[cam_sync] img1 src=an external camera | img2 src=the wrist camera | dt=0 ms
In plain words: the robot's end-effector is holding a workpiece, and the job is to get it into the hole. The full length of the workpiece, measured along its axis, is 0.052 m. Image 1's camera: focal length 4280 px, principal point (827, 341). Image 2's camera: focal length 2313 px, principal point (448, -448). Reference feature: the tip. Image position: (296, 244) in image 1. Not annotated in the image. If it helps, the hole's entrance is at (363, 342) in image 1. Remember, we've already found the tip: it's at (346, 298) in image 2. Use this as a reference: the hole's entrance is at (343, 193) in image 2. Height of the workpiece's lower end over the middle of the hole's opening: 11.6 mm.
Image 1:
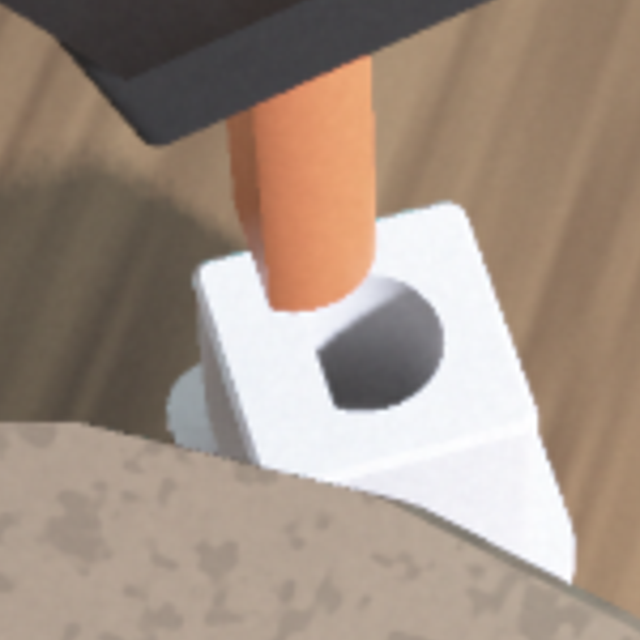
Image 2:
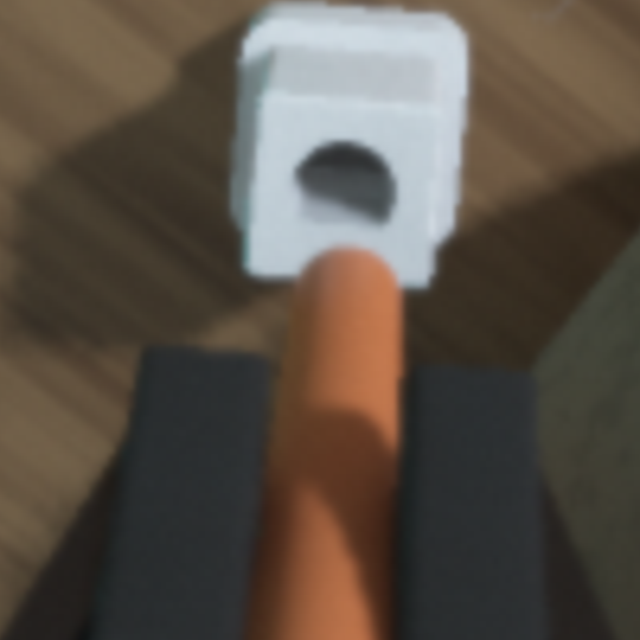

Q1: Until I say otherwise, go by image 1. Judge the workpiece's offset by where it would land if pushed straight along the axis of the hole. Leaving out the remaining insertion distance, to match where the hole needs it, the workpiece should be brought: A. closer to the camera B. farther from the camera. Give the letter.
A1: B
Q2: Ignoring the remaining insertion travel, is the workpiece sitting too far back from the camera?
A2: No.
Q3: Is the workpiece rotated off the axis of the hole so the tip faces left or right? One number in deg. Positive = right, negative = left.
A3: 0
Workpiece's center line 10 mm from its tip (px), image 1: (287, 121)
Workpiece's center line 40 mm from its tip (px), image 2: (320, 604)
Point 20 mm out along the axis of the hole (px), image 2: (332, 300)
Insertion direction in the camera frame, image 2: [-0.01, -0.08, 1.00]
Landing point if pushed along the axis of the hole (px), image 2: (351, 236)
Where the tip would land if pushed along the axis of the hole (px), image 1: (304, 373)
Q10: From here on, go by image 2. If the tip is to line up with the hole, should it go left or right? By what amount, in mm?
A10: Left, 1 mm
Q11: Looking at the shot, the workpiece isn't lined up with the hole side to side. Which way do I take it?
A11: Left
